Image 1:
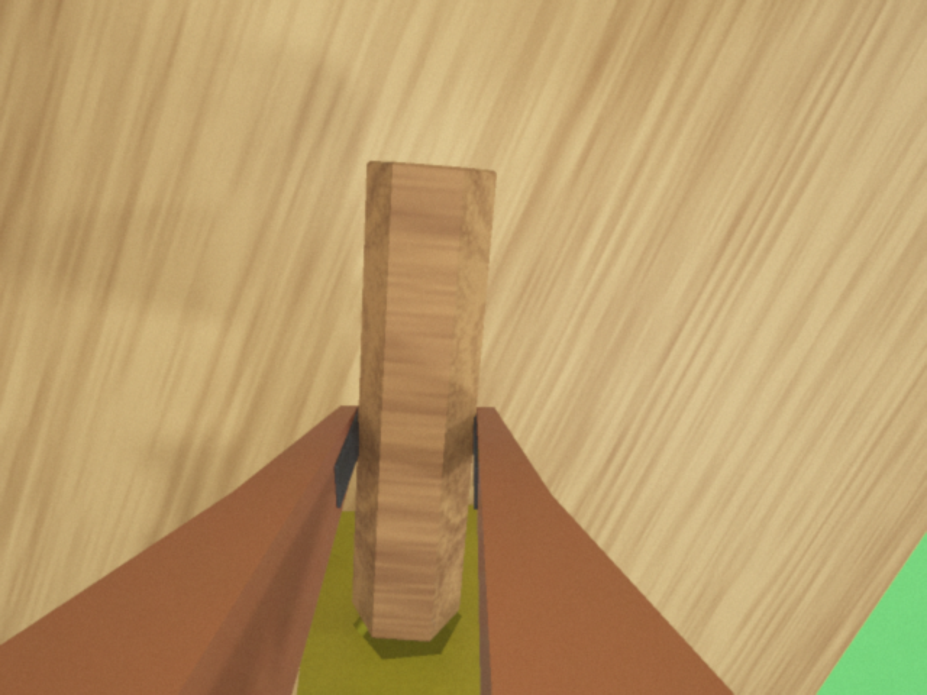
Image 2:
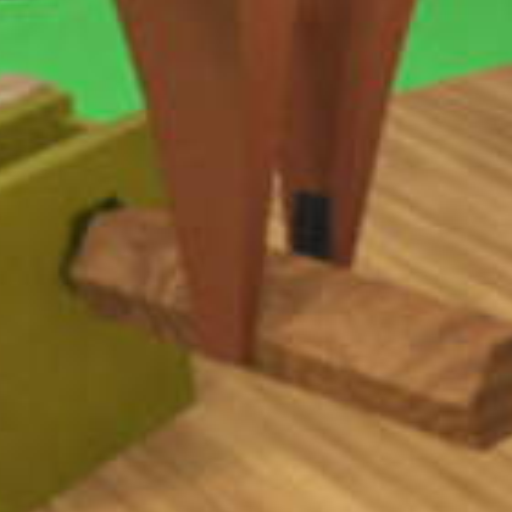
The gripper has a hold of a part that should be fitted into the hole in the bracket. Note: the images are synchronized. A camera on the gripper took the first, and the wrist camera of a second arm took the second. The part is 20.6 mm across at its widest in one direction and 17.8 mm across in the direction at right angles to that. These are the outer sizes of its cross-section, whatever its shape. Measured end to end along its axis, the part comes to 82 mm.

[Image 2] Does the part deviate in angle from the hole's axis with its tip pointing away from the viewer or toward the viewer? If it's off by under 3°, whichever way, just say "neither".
neither

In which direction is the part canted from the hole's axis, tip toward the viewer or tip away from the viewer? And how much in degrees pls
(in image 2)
away, 1°

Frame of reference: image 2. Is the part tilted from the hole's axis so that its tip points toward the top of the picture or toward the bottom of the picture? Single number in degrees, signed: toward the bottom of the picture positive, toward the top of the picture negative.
-3

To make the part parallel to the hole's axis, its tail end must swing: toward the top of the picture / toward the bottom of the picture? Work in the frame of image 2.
up

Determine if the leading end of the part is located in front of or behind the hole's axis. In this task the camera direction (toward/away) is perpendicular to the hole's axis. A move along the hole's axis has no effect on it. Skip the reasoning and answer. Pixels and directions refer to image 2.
behind

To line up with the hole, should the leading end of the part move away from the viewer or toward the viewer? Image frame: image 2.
toward

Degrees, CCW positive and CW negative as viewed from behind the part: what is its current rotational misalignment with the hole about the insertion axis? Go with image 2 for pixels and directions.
-9°

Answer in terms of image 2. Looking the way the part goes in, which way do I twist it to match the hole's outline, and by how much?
Counterclockwise, 9°
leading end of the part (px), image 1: (405, 607)
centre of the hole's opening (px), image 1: (408, 620)
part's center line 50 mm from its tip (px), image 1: (420, 359)
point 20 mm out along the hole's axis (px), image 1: (409, 530)
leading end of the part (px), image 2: (112, 259)
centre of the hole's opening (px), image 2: (100, 252)
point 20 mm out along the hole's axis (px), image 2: (190, 277)
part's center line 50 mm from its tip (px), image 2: (341, 335)
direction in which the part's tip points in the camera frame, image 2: [-0.85, -0.24, 0.46]
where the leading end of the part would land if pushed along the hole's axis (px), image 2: (102, 256)
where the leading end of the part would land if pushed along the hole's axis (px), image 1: (405, 617)
